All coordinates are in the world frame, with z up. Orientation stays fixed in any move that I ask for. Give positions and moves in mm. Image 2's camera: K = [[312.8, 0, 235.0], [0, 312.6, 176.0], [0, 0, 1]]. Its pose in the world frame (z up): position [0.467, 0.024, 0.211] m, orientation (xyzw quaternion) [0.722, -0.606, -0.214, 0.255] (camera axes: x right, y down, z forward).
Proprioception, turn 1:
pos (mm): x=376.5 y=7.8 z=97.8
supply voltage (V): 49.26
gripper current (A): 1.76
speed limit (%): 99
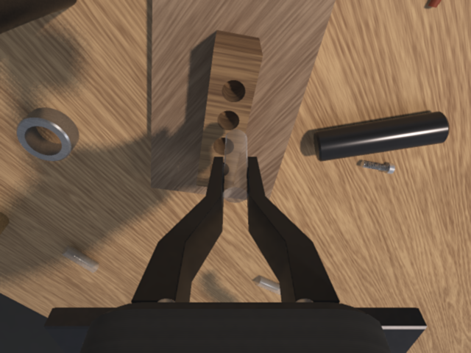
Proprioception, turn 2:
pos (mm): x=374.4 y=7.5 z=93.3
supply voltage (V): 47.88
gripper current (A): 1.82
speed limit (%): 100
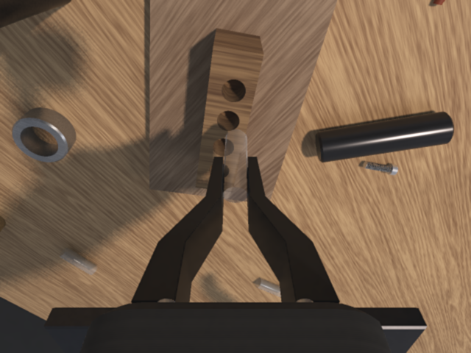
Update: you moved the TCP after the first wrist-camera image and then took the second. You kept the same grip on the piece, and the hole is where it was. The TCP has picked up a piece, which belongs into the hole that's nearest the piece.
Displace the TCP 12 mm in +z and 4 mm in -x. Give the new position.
x=370.4 y=7.5 z=105.3
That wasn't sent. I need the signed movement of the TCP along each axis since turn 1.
x=-2.1 y=-0.3 z=-4.5
